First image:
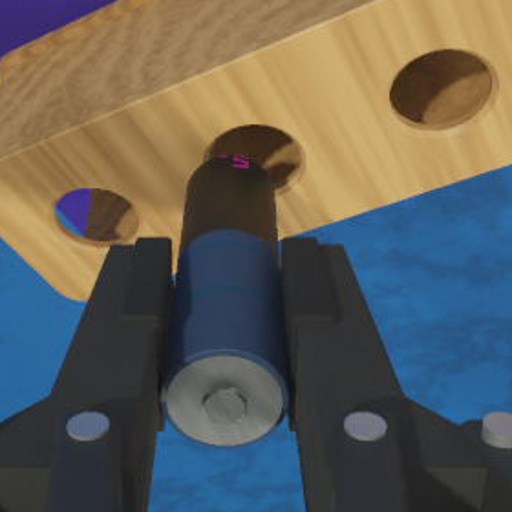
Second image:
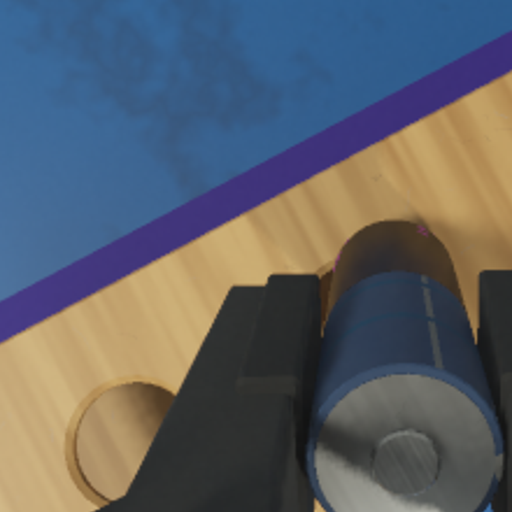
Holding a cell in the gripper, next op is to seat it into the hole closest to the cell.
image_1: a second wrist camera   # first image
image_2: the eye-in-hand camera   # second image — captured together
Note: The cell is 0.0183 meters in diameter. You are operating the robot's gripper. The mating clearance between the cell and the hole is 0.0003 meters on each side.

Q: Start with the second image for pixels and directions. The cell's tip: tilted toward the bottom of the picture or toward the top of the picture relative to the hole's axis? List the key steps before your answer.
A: Tip at [393, 279]
50 mm back along its center line: [401, 400]
If it were straight, that would be at [401, 252]
The difference has a component of 147.0 px toward the bottom of the picture
At about 9.62 px/mm, that's 147.0 / 9.62 = 15.3 mm
Its back end leans asin(15.3 / 50) = 18° that way, so its tip points toward the top of the picture
So: Up
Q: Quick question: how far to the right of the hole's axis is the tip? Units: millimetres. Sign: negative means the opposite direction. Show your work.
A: Tip at [393, 279], hole at [362, 321]
Gap along the axis ≈ 2.6 mm
Pushed straight in, it lands at [393, 280]
Its miss has a component of 31.0 px right
Scale that way ≈ 6.6 px/mm
Offset = 31.0 / 6.6 = 4.7 mm
So: 4.7
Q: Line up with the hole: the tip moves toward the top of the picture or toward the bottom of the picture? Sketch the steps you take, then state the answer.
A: Tip at [393, 279], hole at [362, 321]
Gap along the axis ≈ 2.6 mm
Pushed straight in, it lands at [393, 280]
Its miss has a component of 42.0 px toward the top of the picture
Scale that way ≈ 6.61 px/mm
Offset = 42.0 / 6.61 = 6.4 mm
So: Down
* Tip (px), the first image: [230, 195]
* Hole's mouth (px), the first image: [254, 164]
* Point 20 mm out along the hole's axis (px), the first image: [254, 236]
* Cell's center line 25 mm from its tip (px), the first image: [228, 257]
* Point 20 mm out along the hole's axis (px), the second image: [360, 319]
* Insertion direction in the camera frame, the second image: [-0.02, 0.08, 1.00]
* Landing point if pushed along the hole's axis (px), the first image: [230, 186]
